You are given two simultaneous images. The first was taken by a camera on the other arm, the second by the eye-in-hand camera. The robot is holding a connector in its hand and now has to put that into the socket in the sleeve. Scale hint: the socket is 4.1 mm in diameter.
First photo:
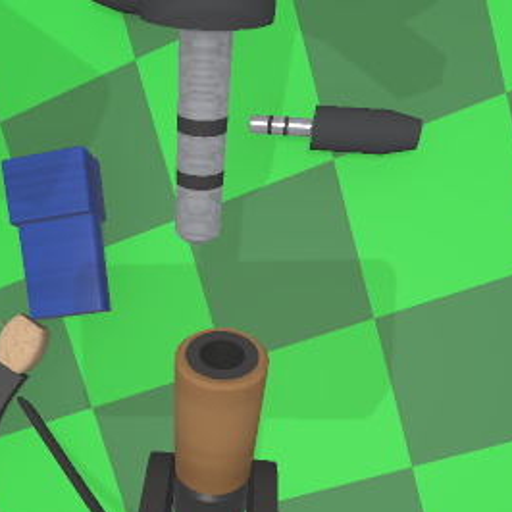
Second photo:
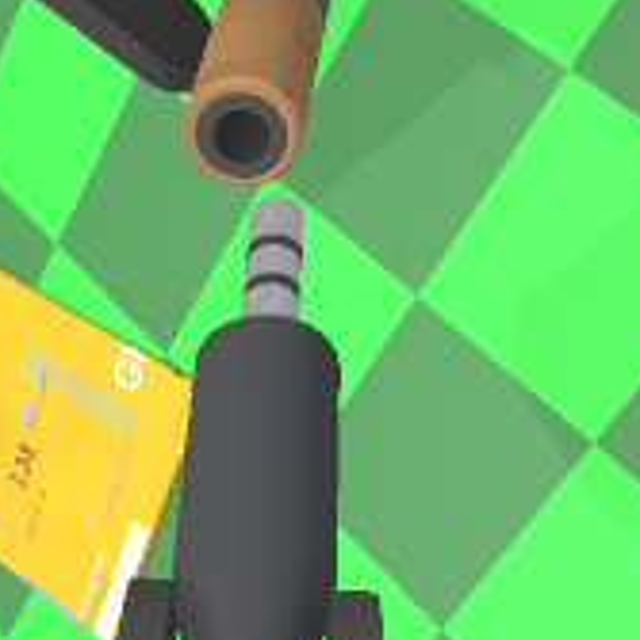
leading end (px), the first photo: (197, 237)
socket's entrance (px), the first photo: (222, 354)
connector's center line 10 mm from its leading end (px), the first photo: (203, 91)
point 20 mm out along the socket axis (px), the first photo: (243, 106)
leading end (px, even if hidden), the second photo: (277, 212)
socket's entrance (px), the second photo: (241, 136)
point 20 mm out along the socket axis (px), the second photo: (193, 320)
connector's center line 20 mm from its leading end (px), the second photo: (262, 446)
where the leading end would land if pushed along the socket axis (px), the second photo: (294, 131)
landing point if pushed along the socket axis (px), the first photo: (193, 334)

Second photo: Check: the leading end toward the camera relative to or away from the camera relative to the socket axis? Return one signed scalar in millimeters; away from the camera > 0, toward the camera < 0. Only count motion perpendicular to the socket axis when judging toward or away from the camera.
-1.4

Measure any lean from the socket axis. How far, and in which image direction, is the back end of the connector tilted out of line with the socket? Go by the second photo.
6° to the right

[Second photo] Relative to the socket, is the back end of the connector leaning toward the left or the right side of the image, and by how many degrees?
Toward the right side, 6 degrees

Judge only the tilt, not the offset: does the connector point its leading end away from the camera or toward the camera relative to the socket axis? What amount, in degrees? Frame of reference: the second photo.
toward, 3°

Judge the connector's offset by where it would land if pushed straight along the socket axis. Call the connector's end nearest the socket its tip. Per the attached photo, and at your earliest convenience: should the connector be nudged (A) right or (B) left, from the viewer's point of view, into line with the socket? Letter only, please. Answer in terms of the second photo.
B

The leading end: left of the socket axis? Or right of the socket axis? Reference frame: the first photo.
left

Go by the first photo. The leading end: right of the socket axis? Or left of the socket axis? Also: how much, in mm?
left, 2.7 mm
